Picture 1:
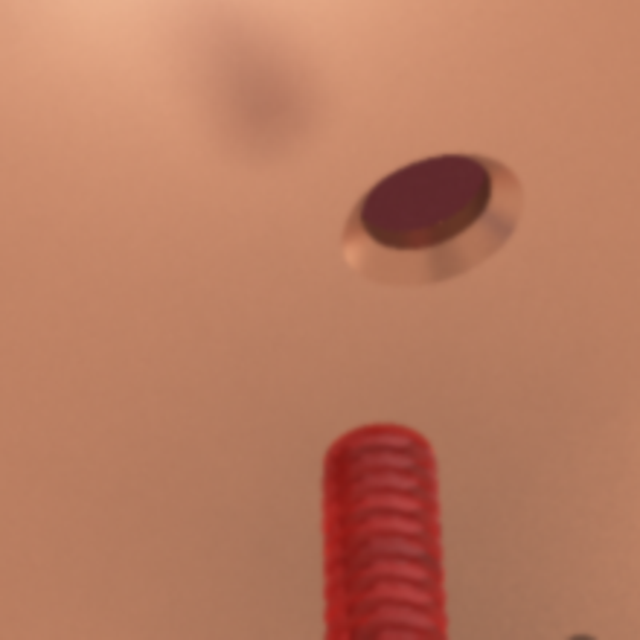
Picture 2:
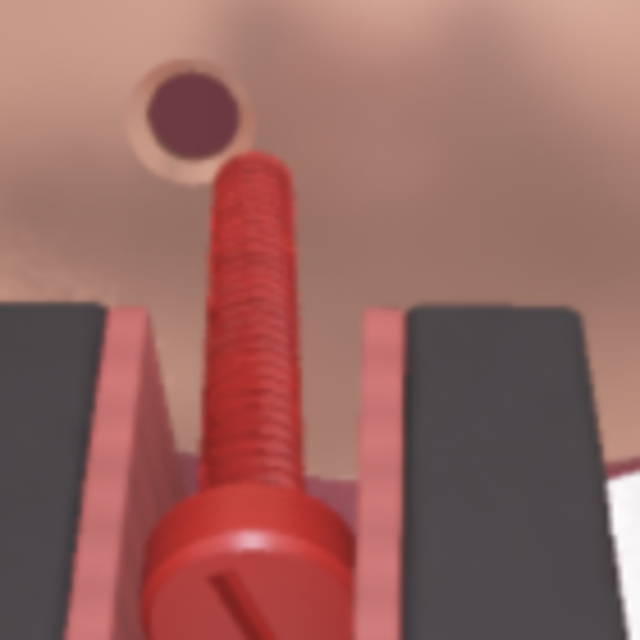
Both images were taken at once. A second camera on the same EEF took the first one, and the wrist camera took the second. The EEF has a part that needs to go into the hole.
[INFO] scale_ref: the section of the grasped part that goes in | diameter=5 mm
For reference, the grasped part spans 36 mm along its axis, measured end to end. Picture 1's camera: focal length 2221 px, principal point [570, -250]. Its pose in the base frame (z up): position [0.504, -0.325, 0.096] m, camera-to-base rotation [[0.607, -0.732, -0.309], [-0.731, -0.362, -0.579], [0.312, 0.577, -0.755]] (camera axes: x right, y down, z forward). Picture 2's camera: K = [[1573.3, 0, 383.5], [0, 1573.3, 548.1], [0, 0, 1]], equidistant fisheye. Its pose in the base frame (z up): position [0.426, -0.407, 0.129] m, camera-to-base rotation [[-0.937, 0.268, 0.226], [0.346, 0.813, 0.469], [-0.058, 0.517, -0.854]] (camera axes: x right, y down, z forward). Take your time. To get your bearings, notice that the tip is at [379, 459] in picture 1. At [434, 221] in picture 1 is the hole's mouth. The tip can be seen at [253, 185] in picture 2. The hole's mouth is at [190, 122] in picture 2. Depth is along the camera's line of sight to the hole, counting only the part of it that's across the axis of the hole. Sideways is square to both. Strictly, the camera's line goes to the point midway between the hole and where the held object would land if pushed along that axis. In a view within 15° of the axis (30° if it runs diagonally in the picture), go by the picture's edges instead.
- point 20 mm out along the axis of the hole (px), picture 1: [569, 596]
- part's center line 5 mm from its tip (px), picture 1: [383, 555]
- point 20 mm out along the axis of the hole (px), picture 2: [127, 222]
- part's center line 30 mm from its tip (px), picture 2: [251, 520]
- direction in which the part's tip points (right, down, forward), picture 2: [-0.06, -0.68, 0.73]
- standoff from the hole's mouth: 10.3 mm
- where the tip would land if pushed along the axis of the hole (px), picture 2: [274, 137]
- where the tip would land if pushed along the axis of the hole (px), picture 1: [323, 276]
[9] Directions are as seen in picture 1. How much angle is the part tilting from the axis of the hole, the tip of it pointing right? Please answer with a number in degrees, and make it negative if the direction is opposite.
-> 11
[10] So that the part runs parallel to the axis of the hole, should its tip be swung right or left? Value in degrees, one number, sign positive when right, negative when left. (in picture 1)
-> -11
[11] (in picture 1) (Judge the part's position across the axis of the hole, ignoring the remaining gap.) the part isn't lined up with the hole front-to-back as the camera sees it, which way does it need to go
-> forward, toward the camera
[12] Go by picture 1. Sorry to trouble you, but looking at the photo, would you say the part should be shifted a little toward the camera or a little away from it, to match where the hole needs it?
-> toward
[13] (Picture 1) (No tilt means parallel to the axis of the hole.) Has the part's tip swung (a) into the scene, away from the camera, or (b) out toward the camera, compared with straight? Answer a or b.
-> a
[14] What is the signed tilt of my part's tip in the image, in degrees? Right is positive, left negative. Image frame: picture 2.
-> -12°
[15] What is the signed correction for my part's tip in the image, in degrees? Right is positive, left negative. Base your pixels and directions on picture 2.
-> 12°
